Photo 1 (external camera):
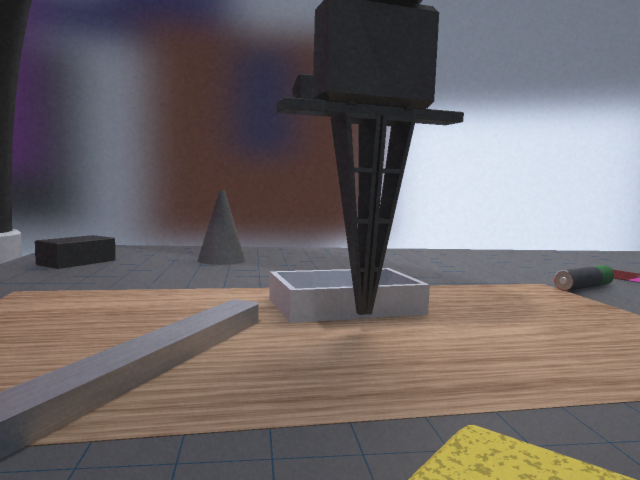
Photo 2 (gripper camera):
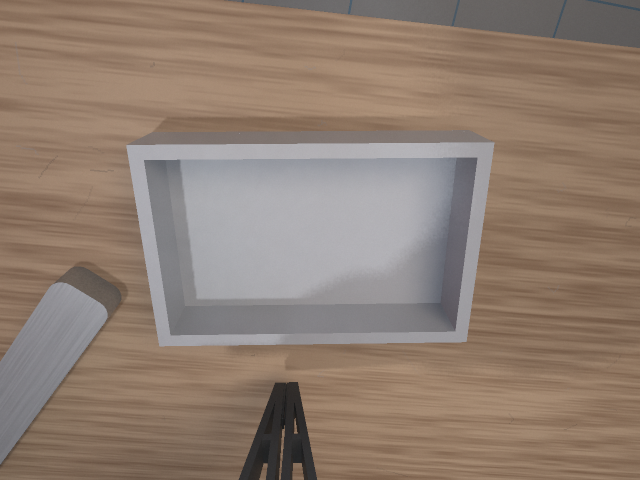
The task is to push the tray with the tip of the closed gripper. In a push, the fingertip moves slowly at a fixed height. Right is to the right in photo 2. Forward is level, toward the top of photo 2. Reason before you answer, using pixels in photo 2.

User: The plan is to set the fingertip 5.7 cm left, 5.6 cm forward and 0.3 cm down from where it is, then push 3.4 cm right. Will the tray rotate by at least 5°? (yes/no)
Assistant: Center of mass: (312, 235)
Path: (100, 239) to (207, 238)
The line of the push goes through the center of mass.
That leaves almost no lever to turn it.
Answer: no
